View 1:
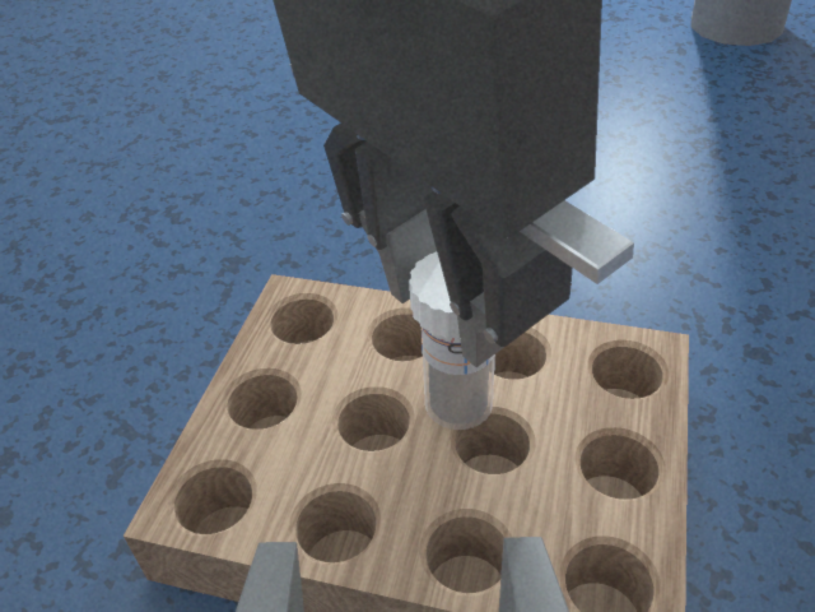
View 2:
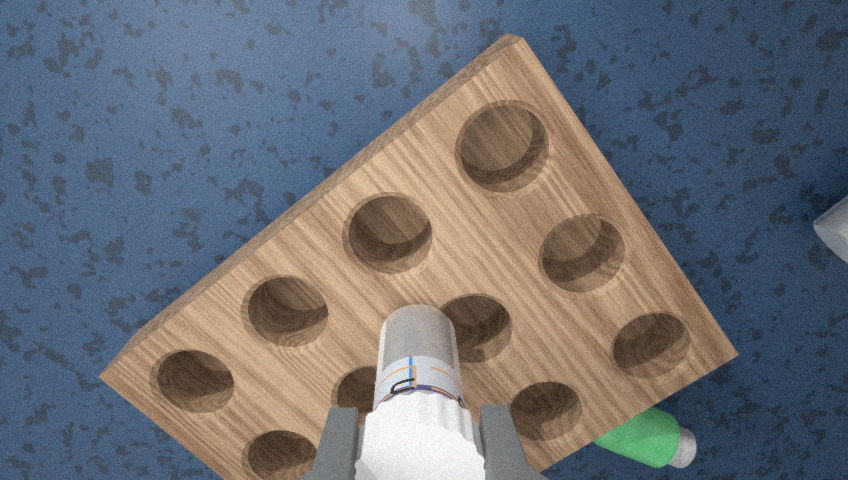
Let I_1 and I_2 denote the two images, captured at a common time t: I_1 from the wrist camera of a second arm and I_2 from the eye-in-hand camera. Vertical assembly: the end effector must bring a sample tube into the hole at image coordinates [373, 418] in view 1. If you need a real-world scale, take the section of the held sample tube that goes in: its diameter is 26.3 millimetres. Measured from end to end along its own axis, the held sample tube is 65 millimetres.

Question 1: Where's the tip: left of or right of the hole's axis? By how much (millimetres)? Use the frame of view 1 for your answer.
33.3 mm right
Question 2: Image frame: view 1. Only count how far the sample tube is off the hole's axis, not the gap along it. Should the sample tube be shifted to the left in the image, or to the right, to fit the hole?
It should be shifted to the left.
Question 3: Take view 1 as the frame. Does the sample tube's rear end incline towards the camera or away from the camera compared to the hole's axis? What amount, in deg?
0°
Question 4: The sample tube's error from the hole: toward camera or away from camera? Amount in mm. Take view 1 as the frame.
Away from camera, 3.1 mm.
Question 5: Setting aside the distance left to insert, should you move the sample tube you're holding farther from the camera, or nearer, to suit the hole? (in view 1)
Nearer
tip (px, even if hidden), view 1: [458, 404]
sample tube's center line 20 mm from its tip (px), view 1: [458, 369]
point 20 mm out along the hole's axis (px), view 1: [369, 384]
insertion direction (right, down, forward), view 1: [0.04, 0.72, 0.69]
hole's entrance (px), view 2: [373, 400]
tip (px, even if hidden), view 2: [417, 335]
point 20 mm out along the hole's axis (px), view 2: [370, 438]
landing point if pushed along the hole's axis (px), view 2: [417, 333]
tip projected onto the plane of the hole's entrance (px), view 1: [458, 407]
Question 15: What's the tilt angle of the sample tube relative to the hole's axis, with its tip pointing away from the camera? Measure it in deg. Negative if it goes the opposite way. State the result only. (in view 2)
0
